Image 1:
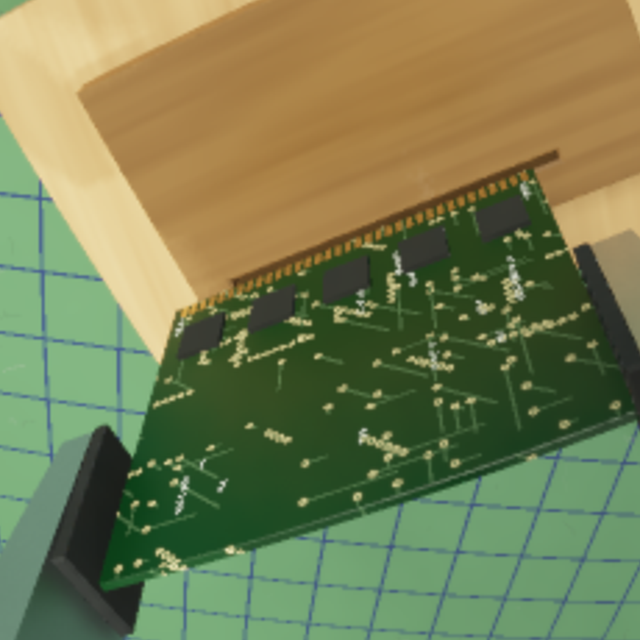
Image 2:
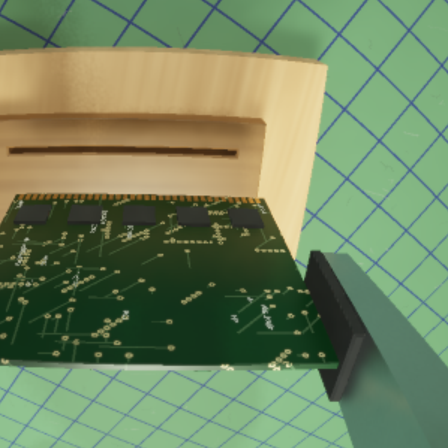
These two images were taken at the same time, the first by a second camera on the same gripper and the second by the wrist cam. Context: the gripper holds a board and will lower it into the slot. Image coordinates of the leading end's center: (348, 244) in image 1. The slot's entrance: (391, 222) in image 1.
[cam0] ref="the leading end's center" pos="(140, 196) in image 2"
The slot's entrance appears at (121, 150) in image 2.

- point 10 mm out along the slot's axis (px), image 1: (393, 245)
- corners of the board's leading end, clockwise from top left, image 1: (182, 307), (524, 170), (527, 178), (186, 313)
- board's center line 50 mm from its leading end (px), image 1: (348, 415)
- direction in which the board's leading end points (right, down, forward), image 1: [0.00, -0.48, 0.88]
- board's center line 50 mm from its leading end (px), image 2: (138, 299)
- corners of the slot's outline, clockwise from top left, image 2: (11, 148), (234, 150), (233, 156), (11, 154)
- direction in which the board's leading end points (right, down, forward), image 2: [0.00, -0.56, 0.83]
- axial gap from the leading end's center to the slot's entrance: 18 mm
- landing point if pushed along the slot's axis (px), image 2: (140, 173)
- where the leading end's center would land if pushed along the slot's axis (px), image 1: (348, 202)
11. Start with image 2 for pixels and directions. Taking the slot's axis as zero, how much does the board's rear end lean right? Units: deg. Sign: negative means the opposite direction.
0
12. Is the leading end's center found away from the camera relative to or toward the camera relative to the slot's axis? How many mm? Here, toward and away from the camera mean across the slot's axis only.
away, 7 mm
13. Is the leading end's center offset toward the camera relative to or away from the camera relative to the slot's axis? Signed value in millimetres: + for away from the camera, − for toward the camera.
7
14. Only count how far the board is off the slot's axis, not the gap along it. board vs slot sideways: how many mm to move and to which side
6 mm, left
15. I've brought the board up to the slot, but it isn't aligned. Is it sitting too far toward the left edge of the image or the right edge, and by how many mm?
The right edge, 6 mm
